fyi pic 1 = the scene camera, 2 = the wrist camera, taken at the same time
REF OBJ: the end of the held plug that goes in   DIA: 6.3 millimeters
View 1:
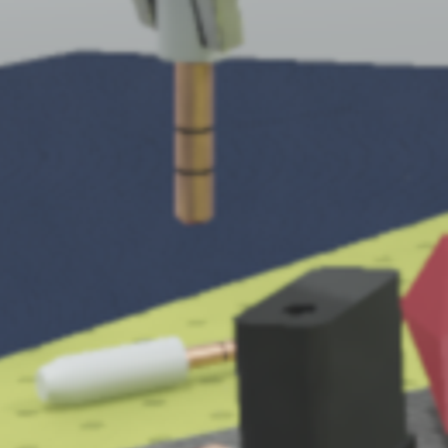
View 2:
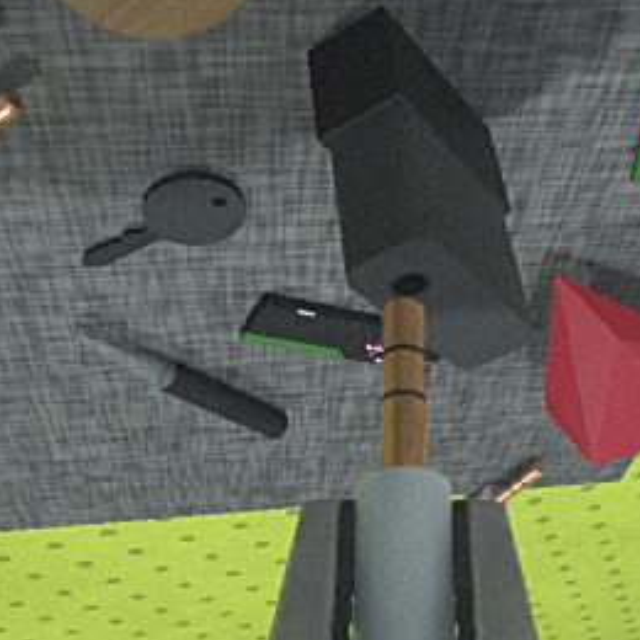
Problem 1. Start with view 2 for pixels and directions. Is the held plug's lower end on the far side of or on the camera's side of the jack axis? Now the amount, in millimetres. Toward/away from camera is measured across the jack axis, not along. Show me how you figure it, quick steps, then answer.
View 2: tip at (403, 306), jack at (410, 285)
View 1: tip at (194, 219), jack at (299, 309)
Let g be the gap along the axis, d the offset away from view 2's camera, and s the offset to the right in view 2
s ≈ -1.7 mm
In view 2 it looks 3.0 mm out along the axis: 0.81 g + 0.58 d = 3.0
In view 1 it looks -17.7 mm across the axis (right is positive): 0.76 d - 0.65 s = -17.7
Solving: g = 21.4 mm, d = -24.7 mm
=> 24.7 mm to the camera's side

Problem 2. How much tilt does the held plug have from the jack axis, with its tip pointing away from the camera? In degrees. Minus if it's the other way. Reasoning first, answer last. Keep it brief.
If it were straight, the held plug would be seen about 56° from end-on
It's seen about 54° from end-on
Its back end leans 56 - 54 = 2° towards the camera, so its tip points away from the camera
=> 2

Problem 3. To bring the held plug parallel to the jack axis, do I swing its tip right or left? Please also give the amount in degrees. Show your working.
Tip at (403, 306)
30 mm back along its center line: (403, 487)
If it were straight, that would be at (433, 487)
The difference has a component of 29.5 px left
At about 7.45 px/mm, that's 29.5 / 7.45 = 4.0 mm
Its back end leans asin(4.0 / 30) = 8° that way, so its tip points right
=> 8 degrees left

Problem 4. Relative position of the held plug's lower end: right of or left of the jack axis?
Left
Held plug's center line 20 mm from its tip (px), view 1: (193, 109)
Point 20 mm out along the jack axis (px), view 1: (294, 203)
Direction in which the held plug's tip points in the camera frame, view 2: [0.00, -0.77, 0.63]
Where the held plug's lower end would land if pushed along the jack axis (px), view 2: (386, 200)
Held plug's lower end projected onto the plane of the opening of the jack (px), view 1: (202, 337)

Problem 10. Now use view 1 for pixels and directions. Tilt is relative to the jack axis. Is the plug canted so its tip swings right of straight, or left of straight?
Left
